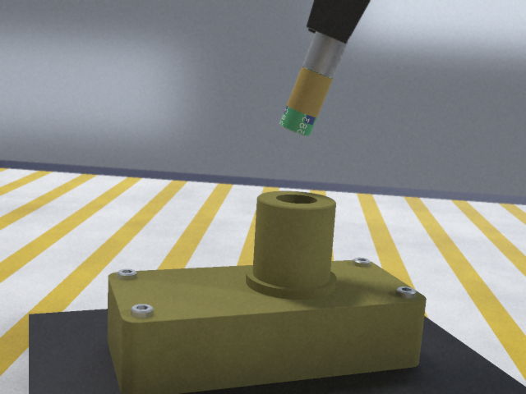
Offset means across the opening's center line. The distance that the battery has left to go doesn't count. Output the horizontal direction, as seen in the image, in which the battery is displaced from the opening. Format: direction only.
left
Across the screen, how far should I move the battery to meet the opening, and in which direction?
2 mm to the right
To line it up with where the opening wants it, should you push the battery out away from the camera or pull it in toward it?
Pull in
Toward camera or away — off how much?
18 mm away from the camera.
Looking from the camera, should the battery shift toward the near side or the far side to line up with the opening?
Near side
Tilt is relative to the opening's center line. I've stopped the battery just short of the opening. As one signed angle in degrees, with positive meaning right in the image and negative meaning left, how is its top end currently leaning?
17.9°
